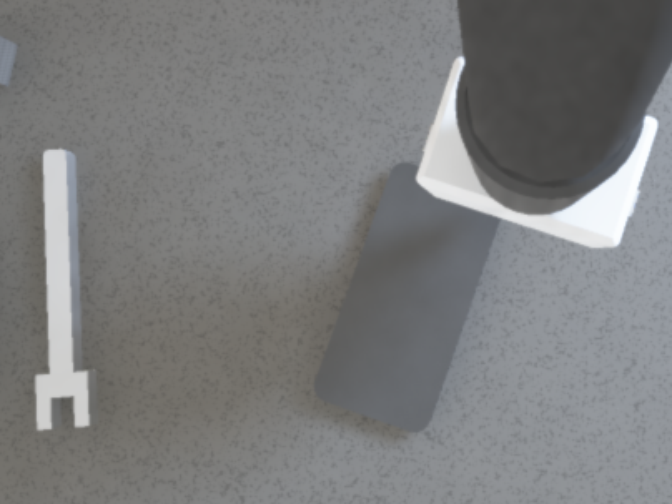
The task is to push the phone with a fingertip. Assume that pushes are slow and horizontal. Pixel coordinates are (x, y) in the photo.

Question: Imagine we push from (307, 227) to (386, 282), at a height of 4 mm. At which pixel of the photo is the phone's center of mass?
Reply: (410, 295)

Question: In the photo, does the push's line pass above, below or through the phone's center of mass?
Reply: Through it

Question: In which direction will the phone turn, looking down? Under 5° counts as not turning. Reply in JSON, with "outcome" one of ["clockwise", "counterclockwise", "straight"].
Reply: {"outcome": "straight"}
